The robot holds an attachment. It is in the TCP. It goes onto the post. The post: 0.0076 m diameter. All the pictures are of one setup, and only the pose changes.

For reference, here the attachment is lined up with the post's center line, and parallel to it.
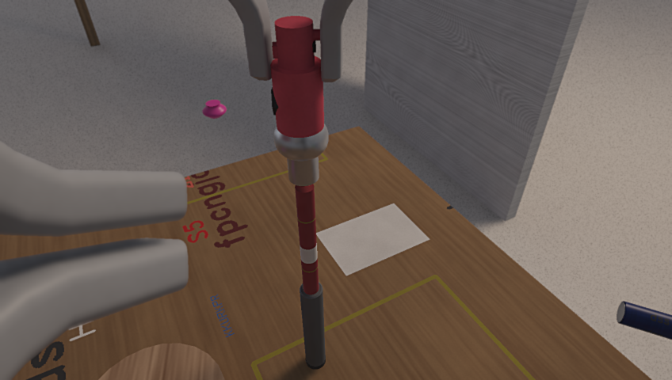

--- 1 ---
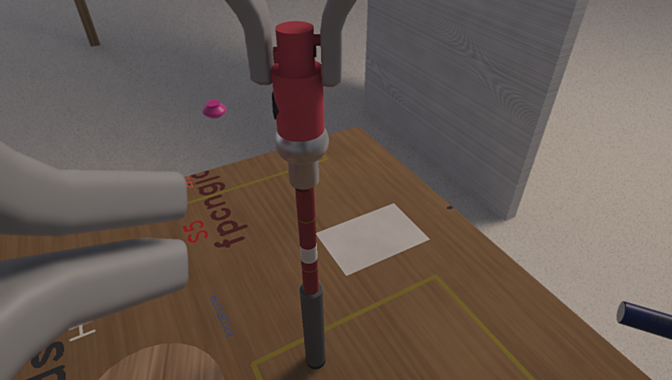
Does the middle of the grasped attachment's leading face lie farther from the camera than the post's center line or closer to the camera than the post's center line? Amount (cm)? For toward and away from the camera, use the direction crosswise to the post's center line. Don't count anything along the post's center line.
0.00 cm
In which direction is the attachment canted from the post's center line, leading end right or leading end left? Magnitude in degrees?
0°
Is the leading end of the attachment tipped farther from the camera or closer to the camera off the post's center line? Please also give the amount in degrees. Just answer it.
0°
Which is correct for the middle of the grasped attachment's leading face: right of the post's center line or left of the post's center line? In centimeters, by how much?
0.00 cm
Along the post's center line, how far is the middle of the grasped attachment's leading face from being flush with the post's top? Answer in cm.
0.30 cm

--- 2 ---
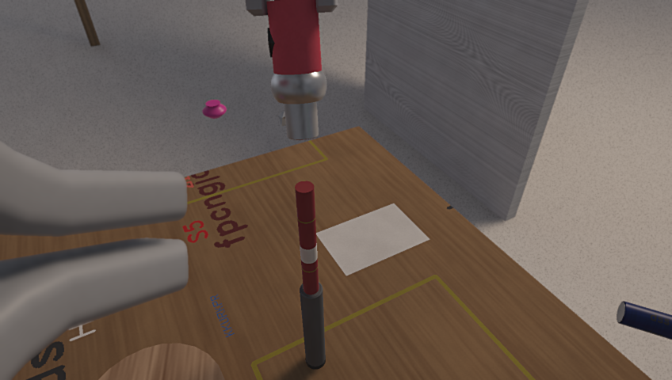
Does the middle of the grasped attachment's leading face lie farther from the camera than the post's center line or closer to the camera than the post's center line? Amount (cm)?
0.32 cm farther
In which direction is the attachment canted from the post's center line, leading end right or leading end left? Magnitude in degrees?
1° right
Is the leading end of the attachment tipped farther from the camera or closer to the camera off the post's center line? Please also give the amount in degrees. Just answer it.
17° closer
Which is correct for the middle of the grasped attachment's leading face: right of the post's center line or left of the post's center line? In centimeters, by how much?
0.06 cm right
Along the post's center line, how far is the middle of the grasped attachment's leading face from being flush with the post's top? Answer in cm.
2.15 cm

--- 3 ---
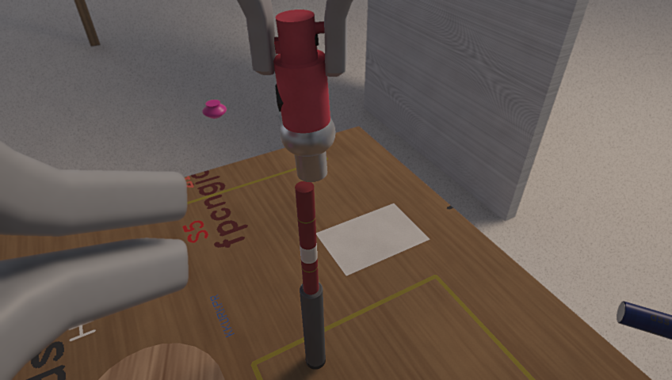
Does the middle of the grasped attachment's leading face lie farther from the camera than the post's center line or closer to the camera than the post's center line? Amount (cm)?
0.05 cm closer
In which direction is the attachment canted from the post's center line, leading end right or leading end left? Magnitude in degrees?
3° right
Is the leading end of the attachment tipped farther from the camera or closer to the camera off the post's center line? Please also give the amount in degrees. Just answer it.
0°
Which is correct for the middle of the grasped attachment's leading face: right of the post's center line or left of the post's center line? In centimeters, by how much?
0.34 cm right
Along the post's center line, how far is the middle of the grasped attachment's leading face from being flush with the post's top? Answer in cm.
0.67 cm

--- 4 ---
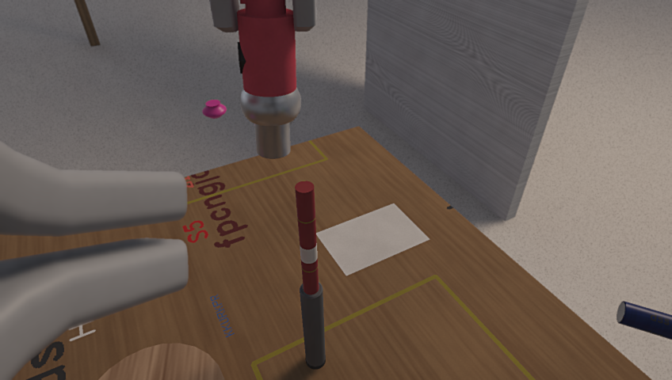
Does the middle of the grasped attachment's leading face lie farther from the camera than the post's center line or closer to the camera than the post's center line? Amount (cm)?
0.59 cm closer
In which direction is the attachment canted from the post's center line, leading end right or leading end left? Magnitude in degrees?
3° left
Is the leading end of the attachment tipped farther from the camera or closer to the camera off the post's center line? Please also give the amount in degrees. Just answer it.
5° closer
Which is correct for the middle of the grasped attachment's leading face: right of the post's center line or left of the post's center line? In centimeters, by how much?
1.02 cm left
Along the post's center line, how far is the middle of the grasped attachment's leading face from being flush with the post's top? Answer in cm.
2.17 cm

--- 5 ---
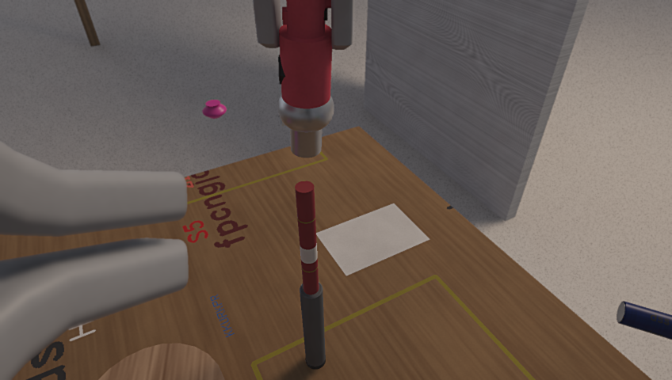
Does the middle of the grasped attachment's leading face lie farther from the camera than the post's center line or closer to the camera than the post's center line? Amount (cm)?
0.49 cm farther
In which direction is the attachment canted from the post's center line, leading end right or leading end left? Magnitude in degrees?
3° left
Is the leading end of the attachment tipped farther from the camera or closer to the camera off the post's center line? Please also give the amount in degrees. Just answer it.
4° farther
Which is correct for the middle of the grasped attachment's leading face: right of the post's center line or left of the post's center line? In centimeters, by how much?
0.15 cm right
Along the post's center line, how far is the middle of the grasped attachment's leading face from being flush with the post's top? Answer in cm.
1.46 cm

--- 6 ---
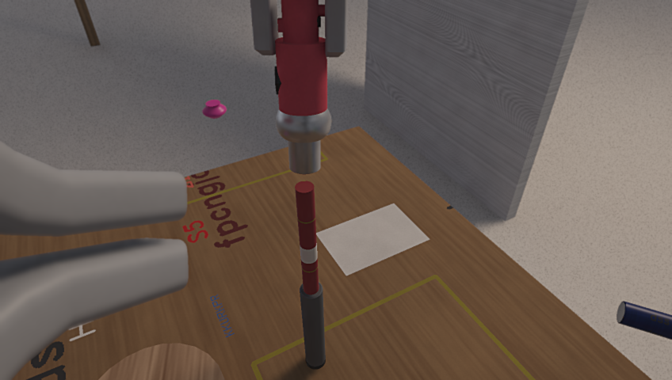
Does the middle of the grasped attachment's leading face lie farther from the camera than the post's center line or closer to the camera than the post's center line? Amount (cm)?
0.21 cm closer
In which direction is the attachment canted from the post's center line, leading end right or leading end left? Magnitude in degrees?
2° left
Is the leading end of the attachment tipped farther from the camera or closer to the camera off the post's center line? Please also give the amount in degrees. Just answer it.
10° closer
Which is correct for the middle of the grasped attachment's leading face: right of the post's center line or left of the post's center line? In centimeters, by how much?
0.07 cm right
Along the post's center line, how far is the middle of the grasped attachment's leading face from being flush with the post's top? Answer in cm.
1.08 cm

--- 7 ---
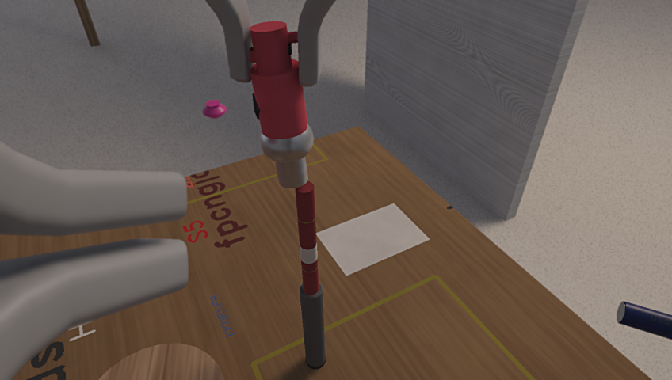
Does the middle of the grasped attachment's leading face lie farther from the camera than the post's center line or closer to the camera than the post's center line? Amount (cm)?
0.20 cm farther
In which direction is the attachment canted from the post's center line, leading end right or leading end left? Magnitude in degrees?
4° right
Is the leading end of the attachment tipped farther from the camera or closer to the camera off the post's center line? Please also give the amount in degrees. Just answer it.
3° closer
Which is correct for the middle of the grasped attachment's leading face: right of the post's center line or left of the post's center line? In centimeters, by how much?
0.41 cm left
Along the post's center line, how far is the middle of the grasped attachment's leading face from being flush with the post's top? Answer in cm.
0.21 cm
